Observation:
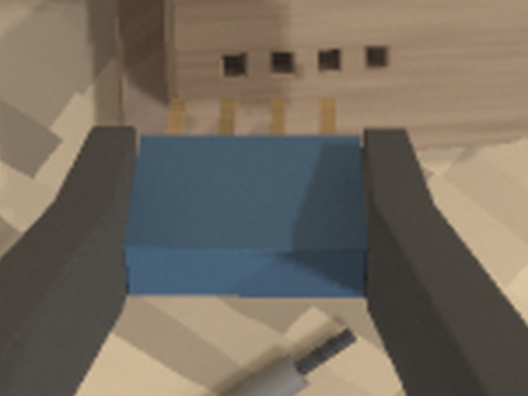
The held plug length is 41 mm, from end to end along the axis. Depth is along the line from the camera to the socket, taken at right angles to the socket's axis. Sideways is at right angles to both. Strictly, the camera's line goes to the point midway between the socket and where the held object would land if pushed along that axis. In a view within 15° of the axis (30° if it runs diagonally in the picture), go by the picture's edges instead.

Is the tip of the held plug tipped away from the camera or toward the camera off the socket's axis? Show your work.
Tip at x=253, y=104
30 mm back along its center line: x=248, y=224
If it were straight, that would be at x=287, y=181
The difference has a component of 25.2 px away from the camera
At about 6.27 px/mm, that's 25.2 / 6.27 = 4.0 mm
Its back end leans asin(4.0 / 30) = 8° that way, so its tip points toward the camera
Final answer: toward
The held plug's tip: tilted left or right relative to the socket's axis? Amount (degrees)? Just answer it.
right, 15°
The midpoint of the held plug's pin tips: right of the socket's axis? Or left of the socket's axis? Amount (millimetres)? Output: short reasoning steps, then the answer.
Tip at x=253, y=104, socket at x=306, y=62
Gap along the axis ≈ 6.6 mm
Pushed straight in, it lands at x=247, y=89
Its miss has a component of 64.9 px left
Scale that way ≈ 6.02 px/mm
Offset = 64.9 / 6.02 = 10.8 mm
Final answer: left, 10.8 mm
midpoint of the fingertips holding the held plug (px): x=249, y=180
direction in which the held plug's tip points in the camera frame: [-0.02, -0.62, 0.78]
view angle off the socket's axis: 23°
